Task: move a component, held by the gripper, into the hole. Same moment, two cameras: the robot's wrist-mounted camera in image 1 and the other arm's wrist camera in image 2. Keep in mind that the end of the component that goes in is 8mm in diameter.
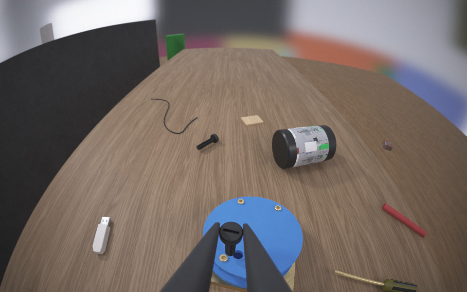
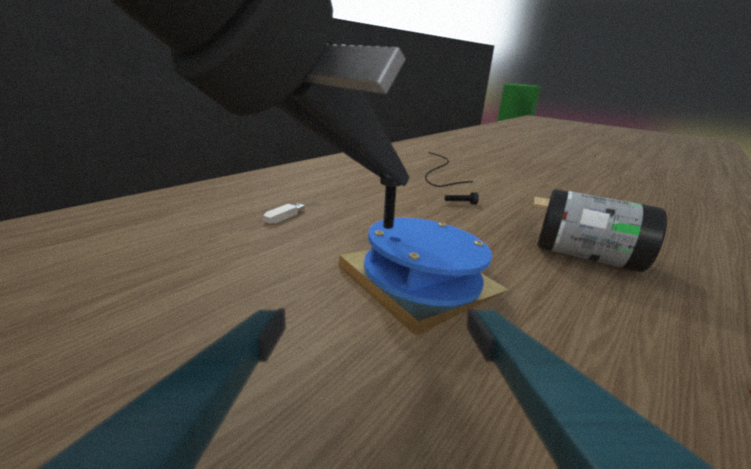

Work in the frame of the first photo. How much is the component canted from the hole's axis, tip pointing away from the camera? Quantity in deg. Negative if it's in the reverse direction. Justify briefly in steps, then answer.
Tip at (230, 251)
30 mm back along its center line: (230, 237)
If it were straight, that would be at (231, 232)
The difference has a component of 5.1 px toward the camera
At about 1.21 px/mm, that's 5.1 / 1.21 = 4.2 mm
Its back end leans asin(4.2 / 30) = 8° that way, so its tip points away from the camera
=> +8
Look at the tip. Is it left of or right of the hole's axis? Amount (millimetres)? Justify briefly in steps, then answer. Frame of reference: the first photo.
Tip at (230, 251), hole at (238, 254)
Gap along the axis ≈ 7.7 mm
Pushed straight in, it lands at (229, 256)
Its miss has a component of 8.0 px left
Scale that way ≈ 1.21 px/mm
Offset = 8.0 / 1.21 = 6.6 mm
=> left, 6.6 mm
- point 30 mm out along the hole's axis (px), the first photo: (240, 236)
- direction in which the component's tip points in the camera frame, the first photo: [-0.03, 0.78, 0.63]
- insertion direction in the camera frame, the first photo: [-0.04, 0.86, 0.51]
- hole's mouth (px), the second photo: (395, 239)
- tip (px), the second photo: (388, 226)
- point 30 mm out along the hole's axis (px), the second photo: (402, 200)
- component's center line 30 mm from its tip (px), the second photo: (390, 187)
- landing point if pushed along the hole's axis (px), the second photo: (386, 236)
